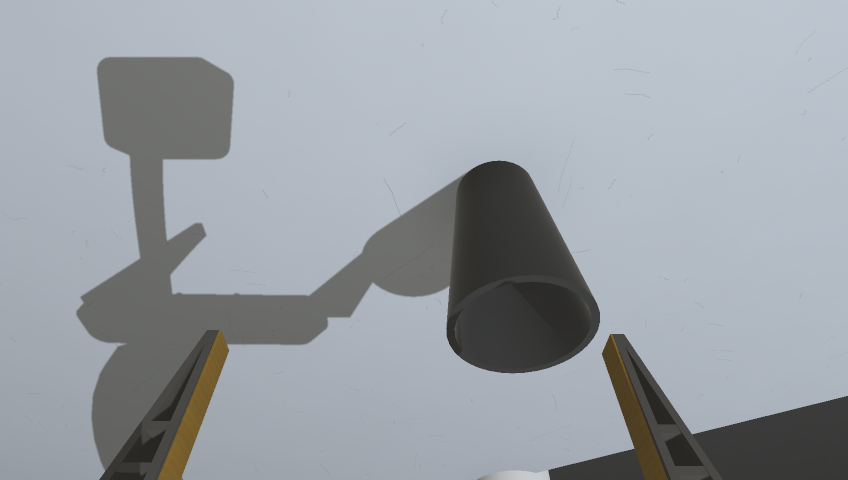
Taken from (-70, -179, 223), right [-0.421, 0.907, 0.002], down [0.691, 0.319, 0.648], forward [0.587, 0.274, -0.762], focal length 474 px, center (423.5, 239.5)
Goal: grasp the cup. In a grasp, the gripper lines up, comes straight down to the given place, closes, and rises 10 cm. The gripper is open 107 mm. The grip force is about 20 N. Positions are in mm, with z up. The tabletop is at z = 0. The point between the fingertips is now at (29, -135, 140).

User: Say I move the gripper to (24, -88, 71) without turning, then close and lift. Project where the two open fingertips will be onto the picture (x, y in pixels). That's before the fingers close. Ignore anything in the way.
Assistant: (398, 226) and (657, 230)

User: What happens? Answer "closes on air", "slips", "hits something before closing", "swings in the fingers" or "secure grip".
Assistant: slips

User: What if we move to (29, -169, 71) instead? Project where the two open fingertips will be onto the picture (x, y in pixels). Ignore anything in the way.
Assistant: (192, 165) and (479, 169)

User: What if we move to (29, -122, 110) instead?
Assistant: (293, 278) and (610, 282)

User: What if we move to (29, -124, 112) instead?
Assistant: (287, 281) and (608, 284)

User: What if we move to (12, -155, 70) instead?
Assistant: (240, 141) and (536, 146)

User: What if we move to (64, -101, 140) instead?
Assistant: (309, 423) and (619, 425)

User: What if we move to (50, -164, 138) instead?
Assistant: (115, 349) and (480, 353)

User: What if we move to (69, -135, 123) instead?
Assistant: (221, 364) and (520, 366)

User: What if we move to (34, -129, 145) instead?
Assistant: (240, 367) and (618, 370)
